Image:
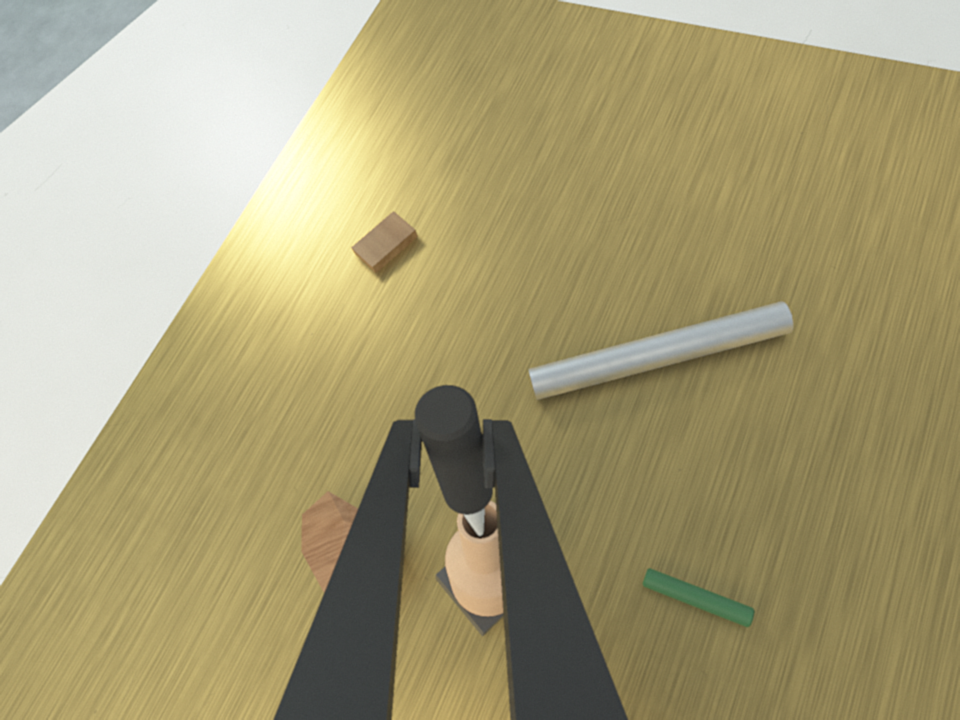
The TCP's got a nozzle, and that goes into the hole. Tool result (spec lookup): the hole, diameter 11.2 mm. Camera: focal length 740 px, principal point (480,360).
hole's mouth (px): (480,520)
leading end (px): (480,532)
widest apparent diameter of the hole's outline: 37 px
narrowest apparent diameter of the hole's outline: 36 px
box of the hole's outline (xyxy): [462, 502, 499, 538]
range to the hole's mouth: 22.7 cm

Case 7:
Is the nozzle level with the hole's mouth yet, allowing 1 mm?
no
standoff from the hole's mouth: 3 mm
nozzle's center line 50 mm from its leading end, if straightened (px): (471,465)
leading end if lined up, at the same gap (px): (480,516)
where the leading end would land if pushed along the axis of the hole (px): (480,536)

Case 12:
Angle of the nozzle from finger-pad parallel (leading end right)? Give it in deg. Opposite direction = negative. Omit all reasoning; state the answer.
7

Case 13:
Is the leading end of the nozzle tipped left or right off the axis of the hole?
right

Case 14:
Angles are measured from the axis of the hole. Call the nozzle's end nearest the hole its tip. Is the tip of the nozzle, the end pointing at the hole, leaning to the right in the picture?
Yes

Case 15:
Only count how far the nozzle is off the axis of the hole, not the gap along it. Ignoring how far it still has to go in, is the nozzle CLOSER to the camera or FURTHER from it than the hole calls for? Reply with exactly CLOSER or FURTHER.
CLOSER
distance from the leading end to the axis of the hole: 5 mm
